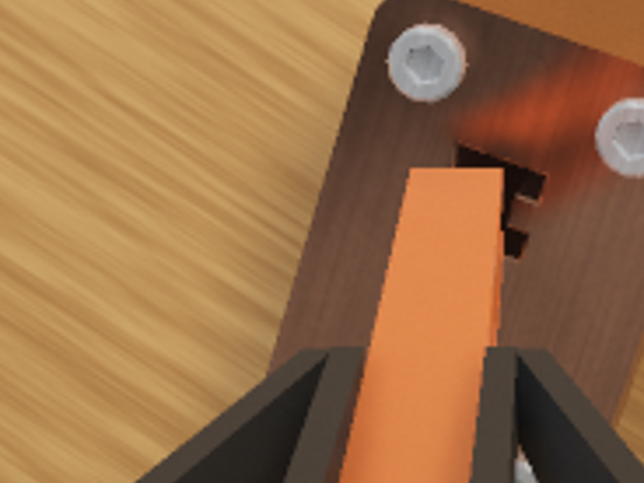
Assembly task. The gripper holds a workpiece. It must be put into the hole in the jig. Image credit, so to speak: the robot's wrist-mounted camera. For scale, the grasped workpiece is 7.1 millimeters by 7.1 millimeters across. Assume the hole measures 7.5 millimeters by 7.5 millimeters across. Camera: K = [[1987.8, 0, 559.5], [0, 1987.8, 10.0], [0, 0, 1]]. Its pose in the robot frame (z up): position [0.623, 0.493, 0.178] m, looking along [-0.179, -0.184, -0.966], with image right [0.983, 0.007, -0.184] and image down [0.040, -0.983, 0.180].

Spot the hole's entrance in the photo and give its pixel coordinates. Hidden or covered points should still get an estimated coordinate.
(488, 202)

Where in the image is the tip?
(457, 210)

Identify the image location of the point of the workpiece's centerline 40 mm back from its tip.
(423, 442)

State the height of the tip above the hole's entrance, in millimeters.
5.3 mm

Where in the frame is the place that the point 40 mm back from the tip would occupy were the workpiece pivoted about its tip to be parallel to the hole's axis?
(298, 399)

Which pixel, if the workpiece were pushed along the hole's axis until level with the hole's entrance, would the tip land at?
(472, 192)

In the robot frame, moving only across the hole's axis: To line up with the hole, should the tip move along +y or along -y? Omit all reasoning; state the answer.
-y

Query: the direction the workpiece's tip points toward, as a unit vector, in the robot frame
[-0.18, 0.06, -0.98]

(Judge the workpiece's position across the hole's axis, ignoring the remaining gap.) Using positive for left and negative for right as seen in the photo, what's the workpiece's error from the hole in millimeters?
+1.3 mm

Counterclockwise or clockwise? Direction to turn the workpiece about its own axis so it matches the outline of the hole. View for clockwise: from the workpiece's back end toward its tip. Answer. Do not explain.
Clockwise

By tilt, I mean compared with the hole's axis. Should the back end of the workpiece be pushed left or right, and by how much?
Left, 11°

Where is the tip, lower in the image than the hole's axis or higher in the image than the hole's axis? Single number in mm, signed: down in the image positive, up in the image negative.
-0.8

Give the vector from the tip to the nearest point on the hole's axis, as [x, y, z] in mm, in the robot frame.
[1.3, -0.8, 0.0]

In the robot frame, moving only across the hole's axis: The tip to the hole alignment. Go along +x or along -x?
+x

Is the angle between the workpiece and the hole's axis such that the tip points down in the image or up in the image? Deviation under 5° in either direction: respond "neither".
neither

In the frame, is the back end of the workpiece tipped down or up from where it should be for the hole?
down
